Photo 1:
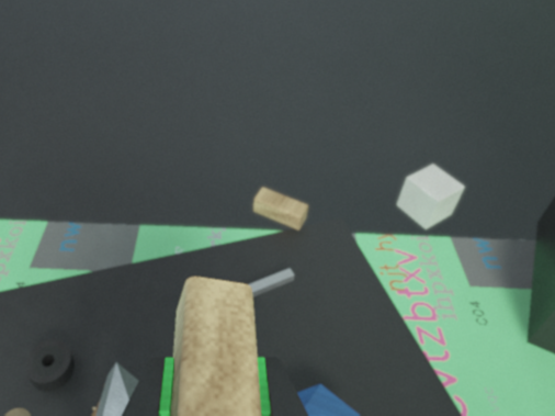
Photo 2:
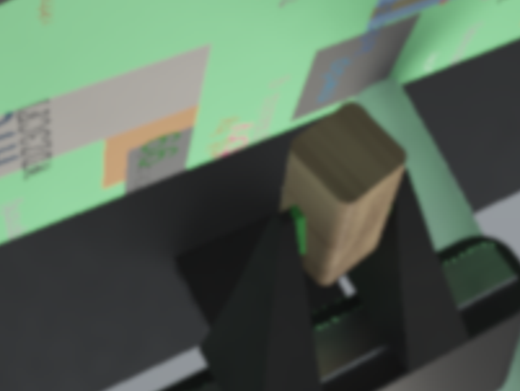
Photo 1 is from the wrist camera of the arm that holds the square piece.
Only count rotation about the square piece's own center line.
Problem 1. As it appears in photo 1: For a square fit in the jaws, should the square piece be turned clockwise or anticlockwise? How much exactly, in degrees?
13° anticlockwise
